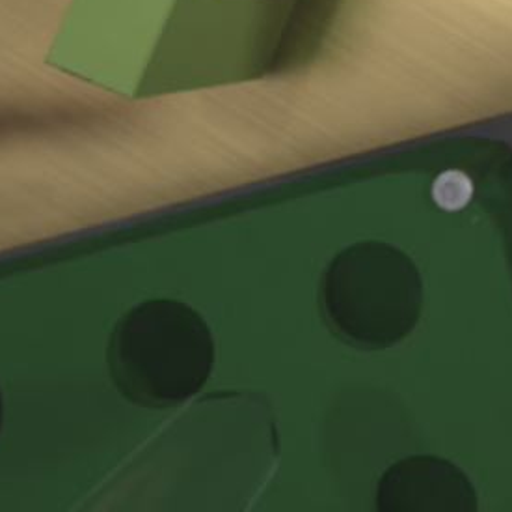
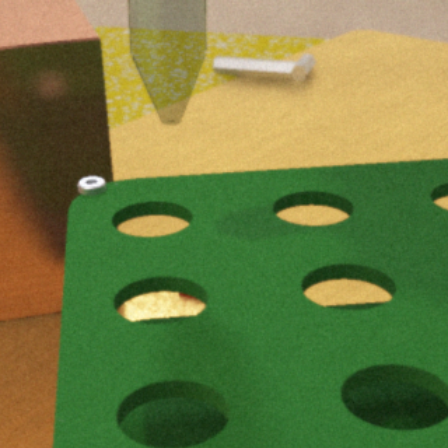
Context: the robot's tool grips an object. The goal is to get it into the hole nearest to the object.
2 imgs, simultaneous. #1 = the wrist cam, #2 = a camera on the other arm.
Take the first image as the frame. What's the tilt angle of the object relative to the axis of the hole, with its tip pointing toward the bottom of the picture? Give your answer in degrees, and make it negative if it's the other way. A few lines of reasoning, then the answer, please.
Tip at (260, 403)
20 mm back along its center line: (194, 479)
If it were straight, that would be at (180, 480)
The difference has a component of 0.5 px toward the top of the picture
At about 8.65 px/mm, that's 0.5 / 8.65 = 0.1 mm
Its back end leans asin(0.1 / 20) = 0° that way
=> 0
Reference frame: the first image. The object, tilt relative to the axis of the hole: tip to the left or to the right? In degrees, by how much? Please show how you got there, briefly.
Tip at (260, 403)
20 mm back along its center line: (194, 479)
If it were straight, that would be at (180, 480)
The difference has a component of 13.9 px to the right
At about 8.4 px/mm, that's 13.9 / 8.4 = 1.7 mm
Its back end leans asin(1.7 / 20) = 5° that way, so its tip points to the left
=> left, 5°
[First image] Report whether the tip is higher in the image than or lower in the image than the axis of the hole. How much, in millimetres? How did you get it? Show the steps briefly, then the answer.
Tip at (260, 403), hole at (370, 295)
Gap along the axis ≈ 24.6 mm
Pushed straight in, it lands at (328, 338)
Its miss has a component of 42.2 px toward the bottom of the picture
Scale that way ≈ 5.95 px/mm
Offset = 42.2 / 5.95 = 7.1 mm
=> lower, 7.1 mm
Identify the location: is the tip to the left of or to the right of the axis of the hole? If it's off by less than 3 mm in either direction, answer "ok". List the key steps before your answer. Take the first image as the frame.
Tip at (260, 403), hole at (370, 295)
Gap along the axis ≈ 24.6 mm
Pushed straight in, it lands at (328, 338)
Its miss has a component of 40.9 px to the left
Scale that way ≈ 5.83 px/mm
Offset = 40.9 / 5.83 = 7.0 mm
=> left
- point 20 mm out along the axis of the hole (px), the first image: (323, 340)
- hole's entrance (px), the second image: (152, 218)
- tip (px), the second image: (171, 123)
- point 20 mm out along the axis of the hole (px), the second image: (146, 131)
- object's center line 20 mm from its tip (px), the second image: (167, 17)
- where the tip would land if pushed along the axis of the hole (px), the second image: (176, 233)
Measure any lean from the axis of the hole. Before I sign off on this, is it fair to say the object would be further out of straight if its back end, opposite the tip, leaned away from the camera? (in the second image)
Yes
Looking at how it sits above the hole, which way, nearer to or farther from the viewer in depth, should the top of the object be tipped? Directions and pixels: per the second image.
Toward the viewer
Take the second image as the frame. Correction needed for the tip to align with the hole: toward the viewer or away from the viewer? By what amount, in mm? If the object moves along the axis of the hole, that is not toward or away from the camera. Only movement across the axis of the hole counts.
away, 8.5 mm
